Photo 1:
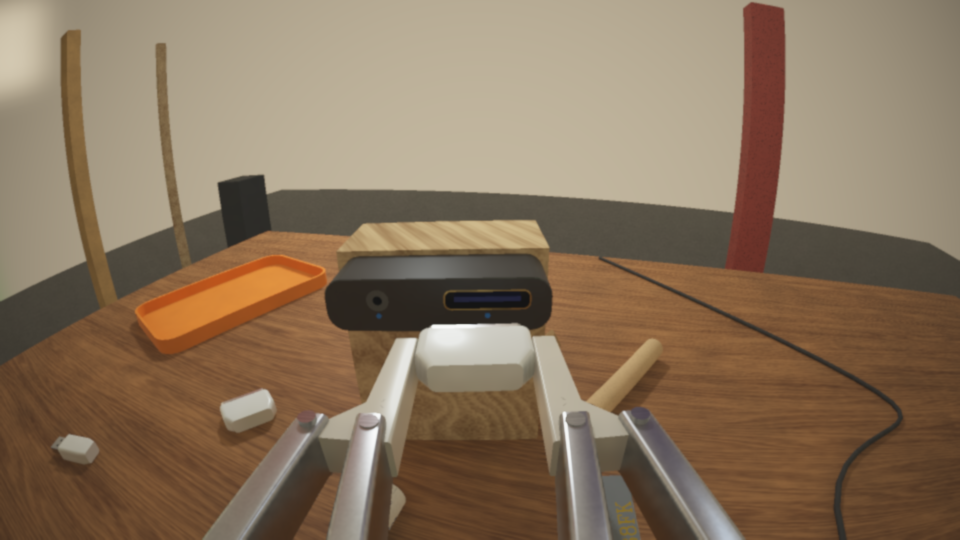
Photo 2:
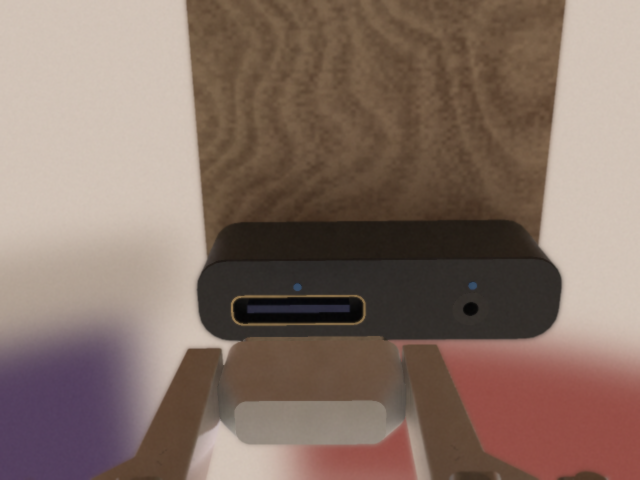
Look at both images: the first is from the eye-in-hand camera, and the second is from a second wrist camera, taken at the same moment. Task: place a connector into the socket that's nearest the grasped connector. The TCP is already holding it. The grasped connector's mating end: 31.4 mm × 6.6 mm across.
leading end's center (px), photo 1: (474, 333)
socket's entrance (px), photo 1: (487, 300)
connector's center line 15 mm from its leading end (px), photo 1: (475, 357)
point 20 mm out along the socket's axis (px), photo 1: (488, 325)
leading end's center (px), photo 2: (314, 349)
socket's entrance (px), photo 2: (298, 310)
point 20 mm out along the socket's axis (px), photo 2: (294, 352)
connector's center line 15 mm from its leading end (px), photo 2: (312, 389)
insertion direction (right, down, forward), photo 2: [0.01, -0.35, 0.93]
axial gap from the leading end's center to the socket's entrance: 22 mm
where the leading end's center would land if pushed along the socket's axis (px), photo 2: (316, 303)
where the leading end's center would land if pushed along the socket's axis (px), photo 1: (475, 304)
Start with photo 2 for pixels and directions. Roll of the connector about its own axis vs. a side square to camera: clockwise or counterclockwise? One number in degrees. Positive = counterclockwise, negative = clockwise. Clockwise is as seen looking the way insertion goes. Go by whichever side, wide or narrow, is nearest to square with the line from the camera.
5
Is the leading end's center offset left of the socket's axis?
no
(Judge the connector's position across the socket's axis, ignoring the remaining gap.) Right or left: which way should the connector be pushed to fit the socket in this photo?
It should be pushed to the left.
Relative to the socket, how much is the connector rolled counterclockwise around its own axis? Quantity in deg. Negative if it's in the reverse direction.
0
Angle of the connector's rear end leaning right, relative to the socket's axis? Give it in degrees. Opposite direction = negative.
-1
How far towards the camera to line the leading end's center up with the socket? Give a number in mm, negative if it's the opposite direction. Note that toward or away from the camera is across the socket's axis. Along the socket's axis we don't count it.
-2
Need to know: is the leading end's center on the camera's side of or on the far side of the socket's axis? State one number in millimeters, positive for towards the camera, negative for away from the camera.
2
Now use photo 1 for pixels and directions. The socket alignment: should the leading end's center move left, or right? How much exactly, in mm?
5 mm right
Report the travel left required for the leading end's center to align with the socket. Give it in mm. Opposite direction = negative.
-5
